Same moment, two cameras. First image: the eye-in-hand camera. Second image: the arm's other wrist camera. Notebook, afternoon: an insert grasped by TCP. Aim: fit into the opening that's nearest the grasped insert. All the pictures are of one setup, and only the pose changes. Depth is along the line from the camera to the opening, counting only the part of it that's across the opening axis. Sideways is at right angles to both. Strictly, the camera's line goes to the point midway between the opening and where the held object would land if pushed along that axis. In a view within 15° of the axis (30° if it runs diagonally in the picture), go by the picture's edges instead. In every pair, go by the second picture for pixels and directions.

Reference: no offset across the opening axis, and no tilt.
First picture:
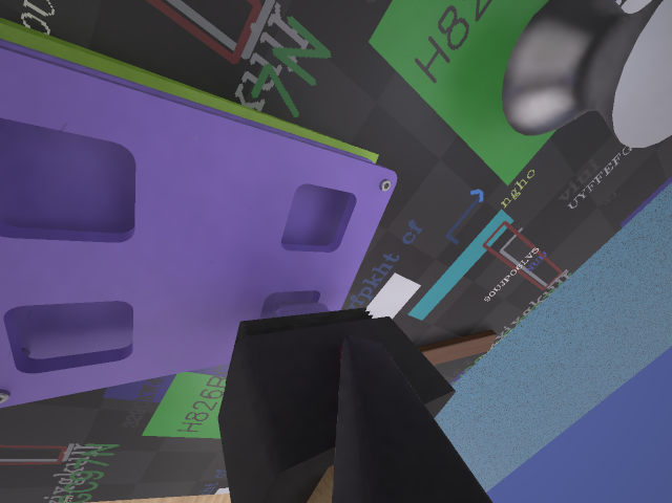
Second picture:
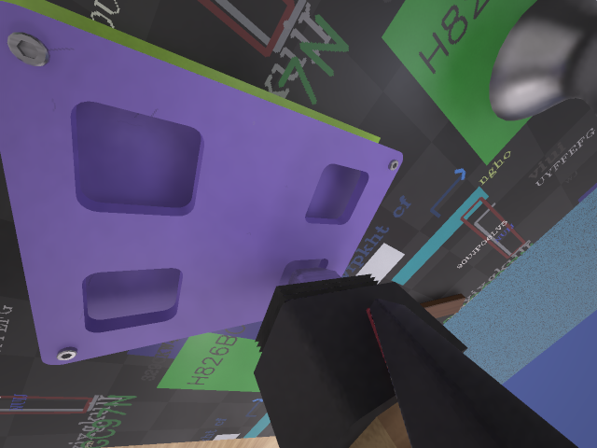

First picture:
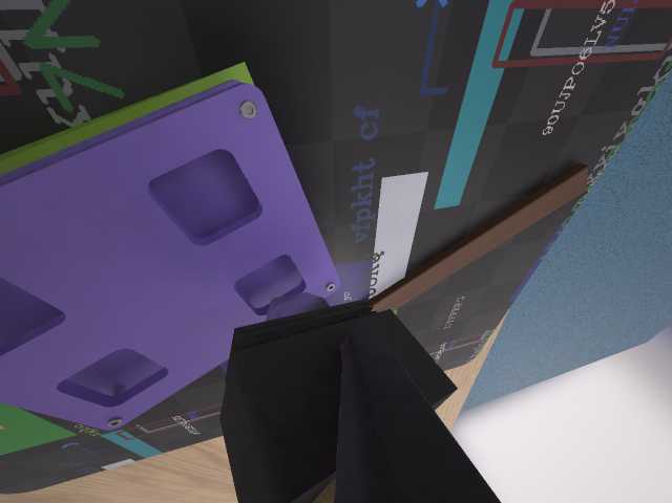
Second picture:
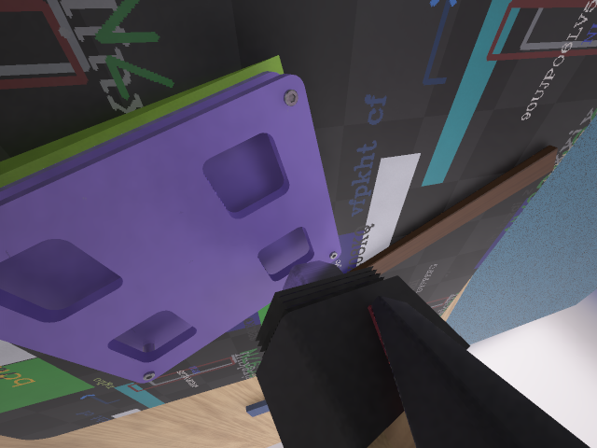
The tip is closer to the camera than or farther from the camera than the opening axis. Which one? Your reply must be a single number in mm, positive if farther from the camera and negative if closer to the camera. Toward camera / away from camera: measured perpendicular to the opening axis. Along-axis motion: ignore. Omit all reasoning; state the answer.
6

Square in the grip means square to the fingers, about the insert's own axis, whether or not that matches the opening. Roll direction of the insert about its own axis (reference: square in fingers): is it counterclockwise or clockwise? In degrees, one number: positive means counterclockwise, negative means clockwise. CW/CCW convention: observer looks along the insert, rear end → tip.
4
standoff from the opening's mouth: 9 mm

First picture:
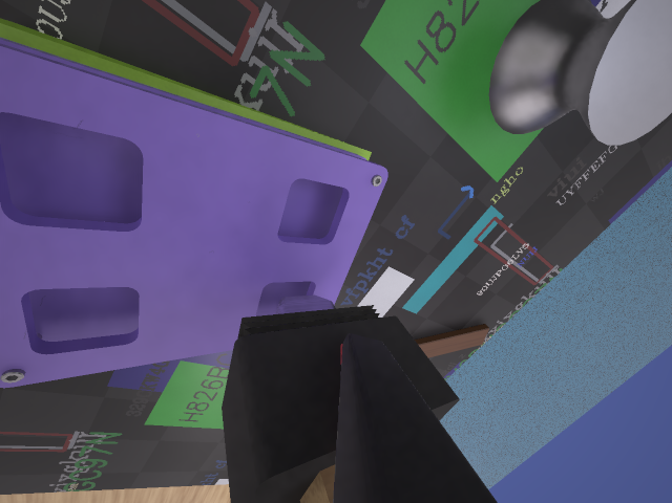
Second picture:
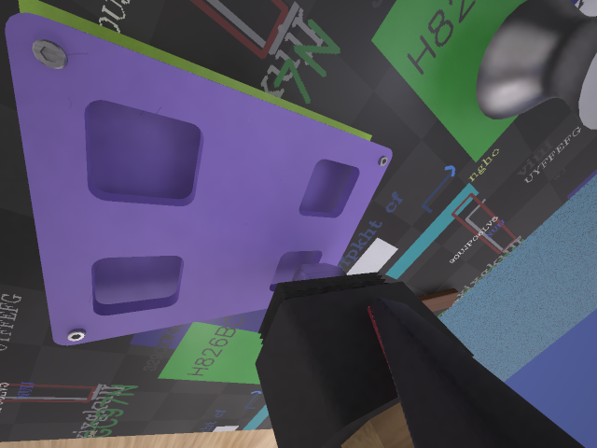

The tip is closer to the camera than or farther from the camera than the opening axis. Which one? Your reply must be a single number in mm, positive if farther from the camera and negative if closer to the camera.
-2

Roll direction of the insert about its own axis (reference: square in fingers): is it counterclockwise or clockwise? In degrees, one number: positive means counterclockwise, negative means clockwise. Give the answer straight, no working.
3

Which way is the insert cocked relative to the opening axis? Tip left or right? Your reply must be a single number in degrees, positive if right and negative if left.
5
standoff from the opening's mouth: 8 mm
